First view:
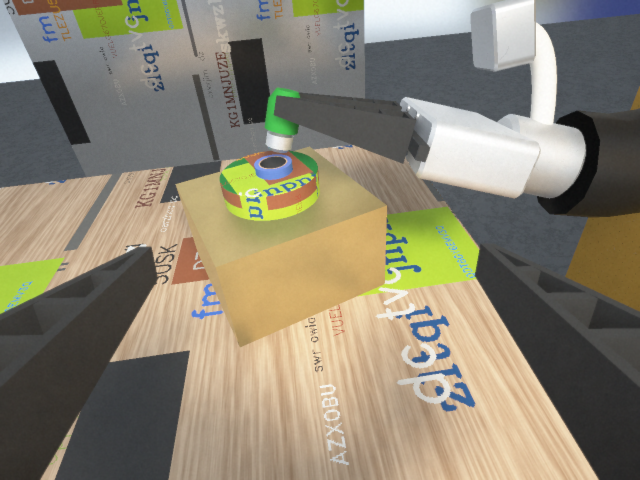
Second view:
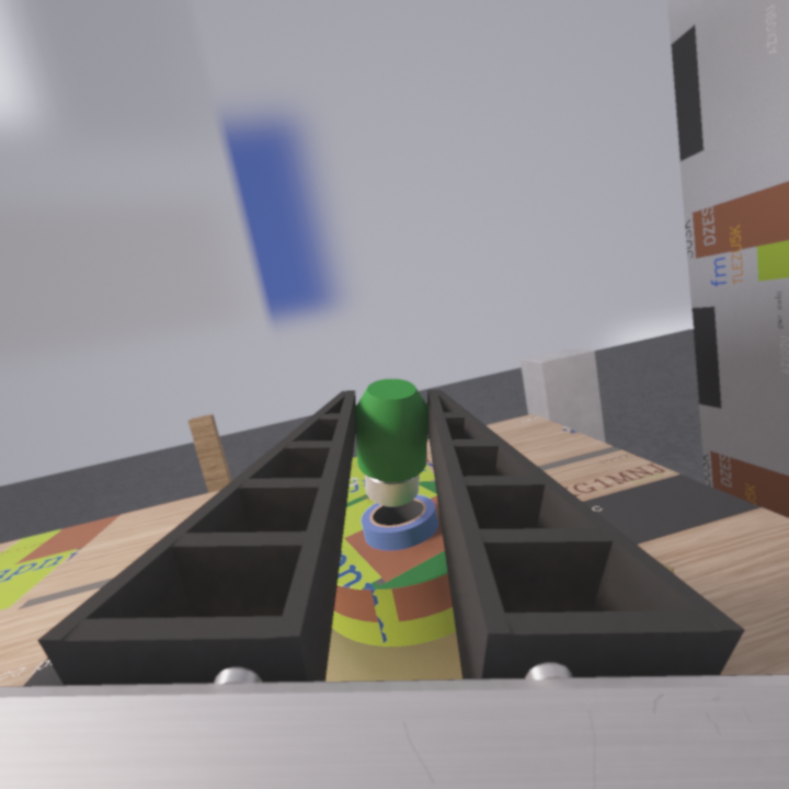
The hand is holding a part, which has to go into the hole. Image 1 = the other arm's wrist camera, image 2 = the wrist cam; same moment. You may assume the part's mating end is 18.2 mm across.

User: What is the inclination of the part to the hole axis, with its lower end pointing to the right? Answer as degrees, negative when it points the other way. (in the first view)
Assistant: -17

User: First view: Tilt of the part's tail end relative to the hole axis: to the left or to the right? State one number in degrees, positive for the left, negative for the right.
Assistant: -17

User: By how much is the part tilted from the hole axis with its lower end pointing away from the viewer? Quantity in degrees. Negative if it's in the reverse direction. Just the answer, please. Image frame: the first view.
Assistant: -8

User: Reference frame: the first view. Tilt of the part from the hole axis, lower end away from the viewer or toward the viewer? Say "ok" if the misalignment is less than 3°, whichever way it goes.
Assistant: toward

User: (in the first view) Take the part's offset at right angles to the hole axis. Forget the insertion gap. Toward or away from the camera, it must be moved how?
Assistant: Away from the camera

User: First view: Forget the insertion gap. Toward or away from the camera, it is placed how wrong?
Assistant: Too much toward the camera
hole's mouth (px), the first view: (272, 162)
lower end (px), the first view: (278, 150)
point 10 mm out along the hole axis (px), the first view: (270, 149)
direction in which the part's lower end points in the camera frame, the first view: [-0.20, 0.88, 0.44]
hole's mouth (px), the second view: (397, 511)
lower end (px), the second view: (392, 494)
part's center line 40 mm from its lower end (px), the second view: (391, 388)
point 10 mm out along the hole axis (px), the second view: (392, 486)
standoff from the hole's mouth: 9 mm
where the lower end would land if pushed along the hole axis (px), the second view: (397, 518)
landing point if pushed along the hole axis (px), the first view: (279, 162)
